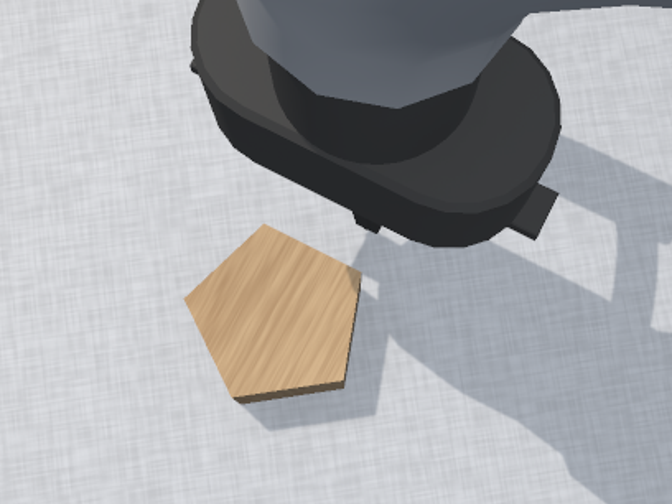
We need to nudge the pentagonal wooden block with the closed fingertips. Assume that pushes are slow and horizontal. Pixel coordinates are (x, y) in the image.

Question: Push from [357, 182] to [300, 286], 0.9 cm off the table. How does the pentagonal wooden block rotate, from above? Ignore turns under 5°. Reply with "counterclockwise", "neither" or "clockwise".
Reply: neither
